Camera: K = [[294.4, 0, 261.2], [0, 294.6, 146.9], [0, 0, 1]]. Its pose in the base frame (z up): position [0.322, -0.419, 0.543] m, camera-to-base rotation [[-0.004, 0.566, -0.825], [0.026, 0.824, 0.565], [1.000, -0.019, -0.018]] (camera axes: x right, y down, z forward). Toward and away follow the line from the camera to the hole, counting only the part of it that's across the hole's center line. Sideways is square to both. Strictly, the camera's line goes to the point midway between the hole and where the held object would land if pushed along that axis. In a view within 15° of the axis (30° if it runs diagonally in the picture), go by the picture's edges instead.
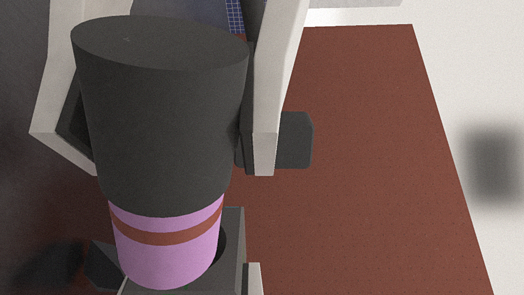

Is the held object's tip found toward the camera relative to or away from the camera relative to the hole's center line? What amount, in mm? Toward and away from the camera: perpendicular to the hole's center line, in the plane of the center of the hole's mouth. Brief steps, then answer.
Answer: Tip at (169, 247), hole at (190, 242)
Gap along the axis ≈ 21.2 mm
Pushed straight in, it lands at (182, 292)
Its miss has a component of 44.3 px toward the camera
Scale that way ≈ 2.67 px/mm
Offset = 44.3 / 2.67 = 16.6 mm
Answer: 16.6 mm toward

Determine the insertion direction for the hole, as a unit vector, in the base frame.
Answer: [0.00, 1.00, -0.03]

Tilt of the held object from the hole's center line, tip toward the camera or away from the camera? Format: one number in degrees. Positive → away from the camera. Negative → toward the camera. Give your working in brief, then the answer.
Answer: If it were straight, the held object would be seen about 40° from end-on
It's seen about 36° from end-on
Its rear end leans 40 - 36 = 4° toward the camera, so its tip points away from the camera
Answer: 4

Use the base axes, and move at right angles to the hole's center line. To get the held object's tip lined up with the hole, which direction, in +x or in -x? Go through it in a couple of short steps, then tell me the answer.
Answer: Move right ≈ 5.9 mm, along [-0.39, 0.02, 0.92]
Move away from the camera ≈ 16.6 mm, along [-0.92, -0.01, -0.39]
x: 5.9 × -0.39 + 16.6 × -0.92 = -17.6 mm
Answer: -x

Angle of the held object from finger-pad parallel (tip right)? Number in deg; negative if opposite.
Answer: -10

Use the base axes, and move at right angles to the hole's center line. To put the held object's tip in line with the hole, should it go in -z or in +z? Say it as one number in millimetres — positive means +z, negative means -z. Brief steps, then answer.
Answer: Move right ≈ 5.9 mm, along [-0.39, 0.02, 0.92]
Move away from the camera ≈ 16.6 mm, along [-0.92, -0.01, -0.39]
z: 5.9 × 0.92 + 16.6 × -0.39 = -1.0 mm
Answer: -1.0

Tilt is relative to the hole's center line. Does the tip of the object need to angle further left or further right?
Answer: Further right

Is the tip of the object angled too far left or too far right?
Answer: Too far left

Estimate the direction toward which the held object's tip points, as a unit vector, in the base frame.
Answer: [-0.01, 0.98, -0.20]
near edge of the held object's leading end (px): (177, 287)
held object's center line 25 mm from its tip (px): (169, 171)
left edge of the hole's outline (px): (154, 254)
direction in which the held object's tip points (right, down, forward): [-0.17, 0.81, 0.56]
